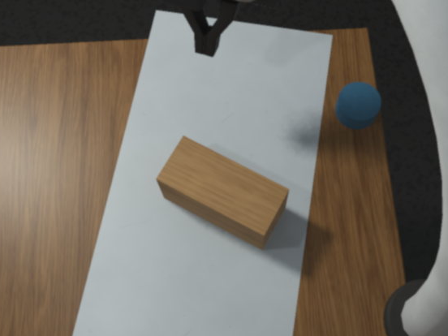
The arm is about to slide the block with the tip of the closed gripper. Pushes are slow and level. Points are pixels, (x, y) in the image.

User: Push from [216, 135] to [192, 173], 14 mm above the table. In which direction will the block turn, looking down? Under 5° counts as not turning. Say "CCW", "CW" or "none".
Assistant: CCW
